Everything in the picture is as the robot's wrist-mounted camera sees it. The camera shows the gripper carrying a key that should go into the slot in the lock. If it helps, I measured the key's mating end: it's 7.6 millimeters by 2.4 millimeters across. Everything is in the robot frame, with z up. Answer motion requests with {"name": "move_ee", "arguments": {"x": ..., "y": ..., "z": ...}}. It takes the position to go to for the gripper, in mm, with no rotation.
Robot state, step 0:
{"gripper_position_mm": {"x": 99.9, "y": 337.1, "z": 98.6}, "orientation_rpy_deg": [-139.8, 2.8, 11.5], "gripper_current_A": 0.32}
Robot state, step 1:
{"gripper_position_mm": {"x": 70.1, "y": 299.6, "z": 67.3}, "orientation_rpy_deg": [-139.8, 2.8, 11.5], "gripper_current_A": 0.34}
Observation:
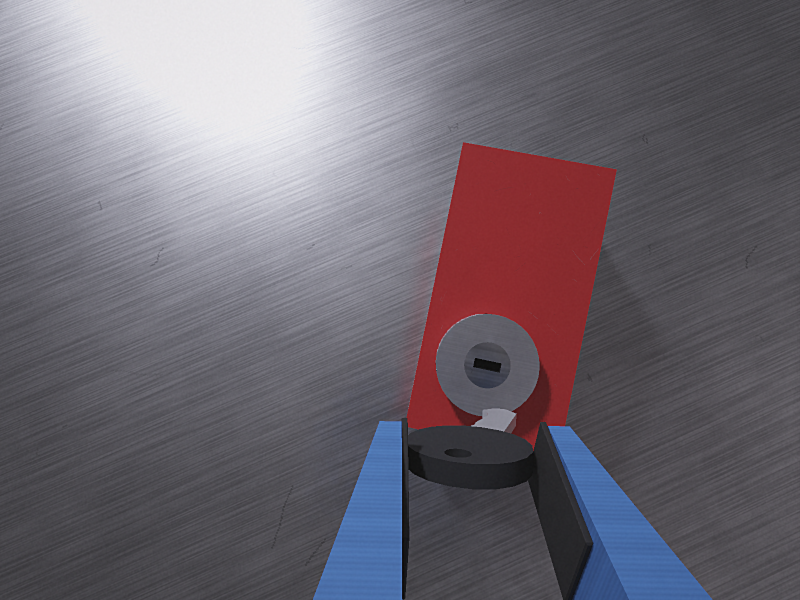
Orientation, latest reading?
[-139.8, 2.8, 11.5]
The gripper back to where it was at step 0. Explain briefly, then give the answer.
Now at {"x": 70.1, "y": 299.6, "z": 67.3}
Move by {"x": 29.8, "y": 37.5, "z": 31.3}
x: 70.1 + 29.8 = 99.9
y: 299.6 + 37.5 = 337.1
z: 67.3 + 31.3 = 98.6
So: {"name": "move_ee", "arguments": {"x": 99.9, "y": 337.1, "z": 98.6}}
